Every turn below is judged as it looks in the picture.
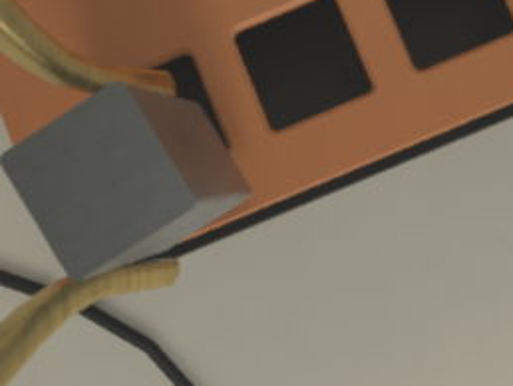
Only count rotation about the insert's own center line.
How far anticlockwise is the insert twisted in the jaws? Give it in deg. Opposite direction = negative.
31
